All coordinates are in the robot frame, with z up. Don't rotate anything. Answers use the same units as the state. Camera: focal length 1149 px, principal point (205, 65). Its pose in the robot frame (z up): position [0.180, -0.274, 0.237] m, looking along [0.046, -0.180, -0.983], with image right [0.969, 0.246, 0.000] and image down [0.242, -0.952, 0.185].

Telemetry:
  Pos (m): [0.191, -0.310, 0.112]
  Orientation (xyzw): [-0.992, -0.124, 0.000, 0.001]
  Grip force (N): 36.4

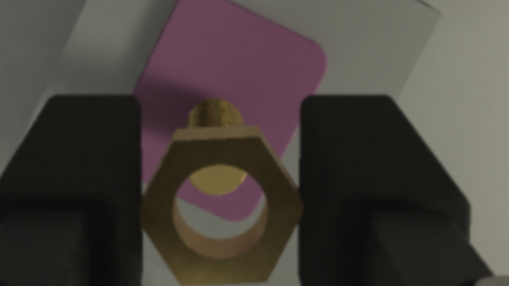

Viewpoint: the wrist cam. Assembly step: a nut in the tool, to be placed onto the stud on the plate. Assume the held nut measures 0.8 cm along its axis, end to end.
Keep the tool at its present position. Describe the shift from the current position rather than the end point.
[0.000, 0.000, 0.000]
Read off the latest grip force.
36.4 N
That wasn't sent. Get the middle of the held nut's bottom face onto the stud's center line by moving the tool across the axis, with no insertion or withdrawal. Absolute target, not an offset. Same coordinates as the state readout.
[0.193, -0.318, 0.112]
